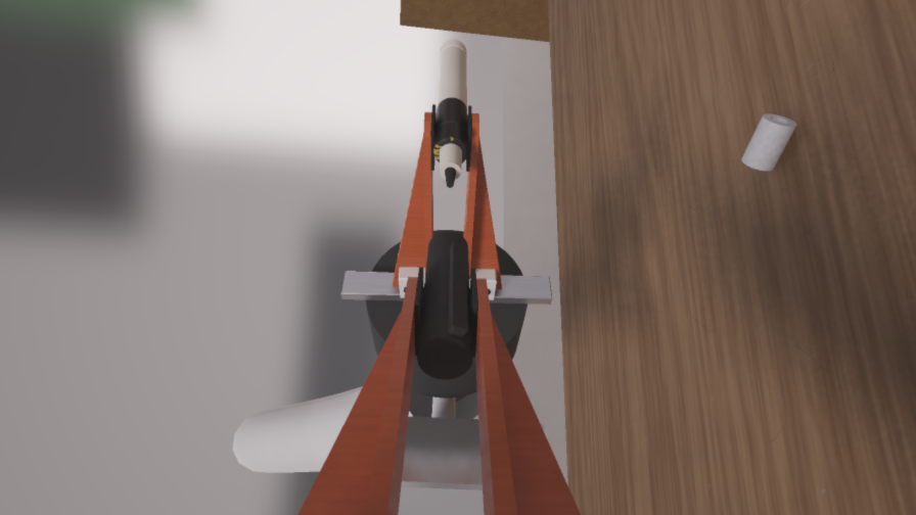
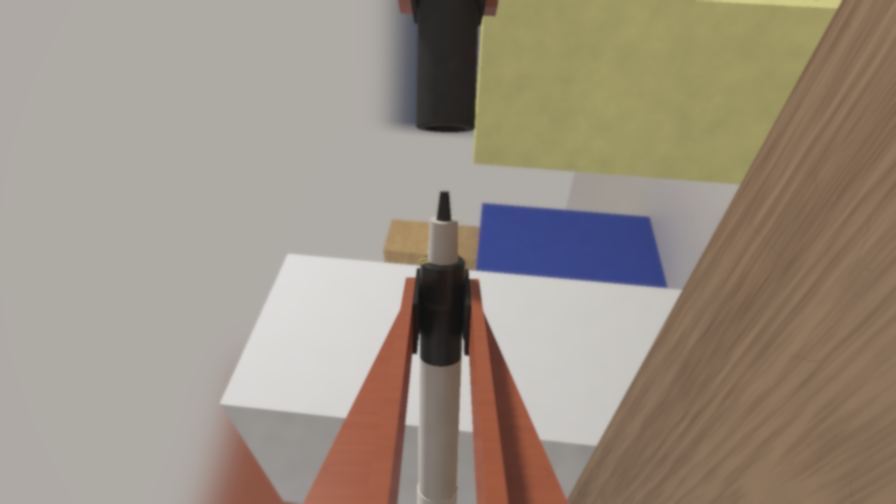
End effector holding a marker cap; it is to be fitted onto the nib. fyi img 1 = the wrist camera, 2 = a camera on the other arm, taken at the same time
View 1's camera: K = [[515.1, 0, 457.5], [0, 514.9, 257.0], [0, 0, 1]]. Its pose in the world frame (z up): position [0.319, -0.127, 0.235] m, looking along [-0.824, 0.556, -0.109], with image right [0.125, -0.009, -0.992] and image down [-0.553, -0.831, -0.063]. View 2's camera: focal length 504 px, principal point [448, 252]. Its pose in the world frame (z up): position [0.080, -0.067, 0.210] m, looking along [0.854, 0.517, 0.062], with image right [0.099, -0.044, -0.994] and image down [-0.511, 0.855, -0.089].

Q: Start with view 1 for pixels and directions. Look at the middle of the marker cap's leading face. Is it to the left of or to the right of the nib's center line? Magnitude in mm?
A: Left, 0.1 mm
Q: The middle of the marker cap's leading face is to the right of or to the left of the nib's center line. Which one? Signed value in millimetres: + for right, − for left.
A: -0.1
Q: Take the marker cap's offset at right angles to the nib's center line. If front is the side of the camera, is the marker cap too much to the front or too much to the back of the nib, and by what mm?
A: Too much to the back, 12.4 mm.
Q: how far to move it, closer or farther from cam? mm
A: closer, 12.4 mm
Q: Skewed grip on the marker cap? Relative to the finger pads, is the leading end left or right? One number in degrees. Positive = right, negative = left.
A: 0
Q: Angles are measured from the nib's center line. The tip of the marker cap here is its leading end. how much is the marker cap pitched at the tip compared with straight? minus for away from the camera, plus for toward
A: -15°
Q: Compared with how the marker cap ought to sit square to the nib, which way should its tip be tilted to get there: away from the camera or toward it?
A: Toward it
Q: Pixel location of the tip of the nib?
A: [450, 184]
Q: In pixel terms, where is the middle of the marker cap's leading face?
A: [448, 248]
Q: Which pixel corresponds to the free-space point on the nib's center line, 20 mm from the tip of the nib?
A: [449, 226]
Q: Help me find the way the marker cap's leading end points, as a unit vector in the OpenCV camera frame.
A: [0.00, -0.51, 0.86]
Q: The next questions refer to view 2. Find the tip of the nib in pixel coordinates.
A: [444, 191]
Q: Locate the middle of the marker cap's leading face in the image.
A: [445, 128]
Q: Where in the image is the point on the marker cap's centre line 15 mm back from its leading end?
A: [447, 56]
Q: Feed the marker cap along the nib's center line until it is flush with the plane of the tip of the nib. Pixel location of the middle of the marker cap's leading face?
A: [443, 204]
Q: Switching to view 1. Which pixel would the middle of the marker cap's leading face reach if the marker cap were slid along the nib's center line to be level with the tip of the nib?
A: [449, 214]
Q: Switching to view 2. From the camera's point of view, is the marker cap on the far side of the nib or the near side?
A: The near side
